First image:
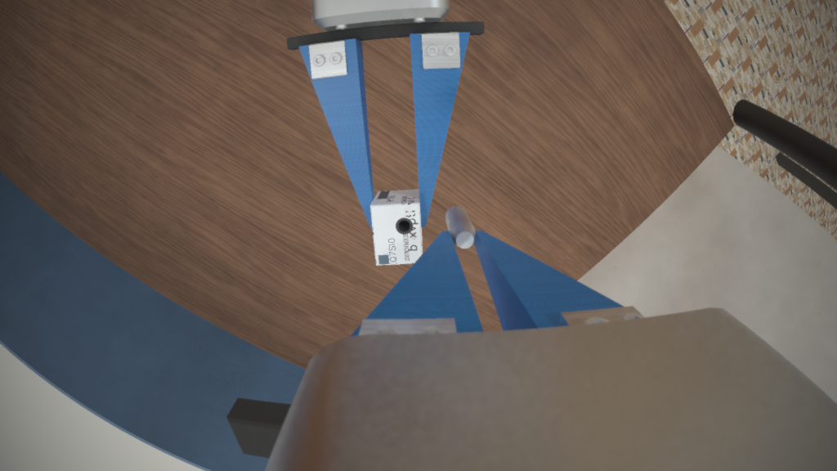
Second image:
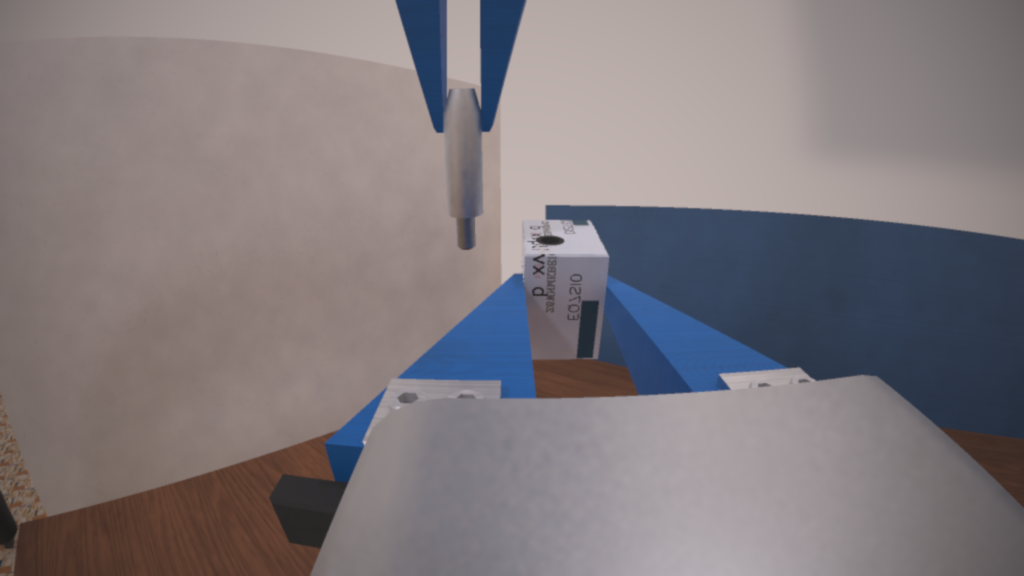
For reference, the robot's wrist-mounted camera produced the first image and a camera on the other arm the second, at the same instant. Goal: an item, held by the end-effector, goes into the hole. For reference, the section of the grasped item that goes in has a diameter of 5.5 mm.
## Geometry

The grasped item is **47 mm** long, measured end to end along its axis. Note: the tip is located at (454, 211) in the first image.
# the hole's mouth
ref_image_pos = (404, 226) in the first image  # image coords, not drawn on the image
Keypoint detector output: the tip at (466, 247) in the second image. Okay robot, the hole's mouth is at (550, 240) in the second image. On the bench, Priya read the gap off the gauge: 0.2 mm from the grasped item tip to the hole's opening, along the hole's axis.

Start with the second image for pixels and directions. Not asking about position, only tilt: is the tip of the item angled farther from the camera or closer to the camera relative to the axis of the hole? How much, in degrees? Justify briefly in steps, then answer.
If it were straight, the item would be seen about 68° from end-on
It's seen about 68° from end-on
Its tail end leans 68 - 68 = 0°
Final answer: 0°

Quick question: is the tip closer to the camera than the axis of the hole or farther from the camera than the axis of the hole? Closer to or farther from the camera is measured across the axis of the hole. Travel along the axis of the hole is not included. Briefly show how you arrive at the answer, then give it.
The second image: tip at (466, 247), hole at (550, 240)
The first image: tip at (454, 211), hole at (404, 226)
Let g be the gap along the axis, d the offset away from the second image's camera, and s the offset to the right in the second image
s ≈ -25.6 mm
In the second image it looks -3.0 mm out along the axis: 0.94 g + 0.35 d + 0.03 s = -3.0
In the first image it looks -10.9 mm out along the axis: 0.29 g + 0.94 d + 0.19 s = -10.9
Solving: g = 0.0 mm, d = -6.4 mm
Final answer: Closer
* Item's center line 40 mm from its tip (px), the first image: (463, 234)
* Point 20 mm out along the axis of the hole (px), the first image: (402, 238)
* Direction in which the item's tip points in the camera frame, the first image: [0.01, -0.30, 0.95]
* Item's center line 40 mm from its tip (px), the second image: (462, 112)
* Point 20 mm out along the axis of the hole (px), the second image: (552, 177)
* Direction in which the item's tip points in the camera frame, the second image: [0.00, 0.89, 0.46]
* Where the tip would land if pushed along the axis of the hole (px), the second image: (466, 248)
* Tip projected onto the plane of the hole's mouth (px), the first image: (454, 211)
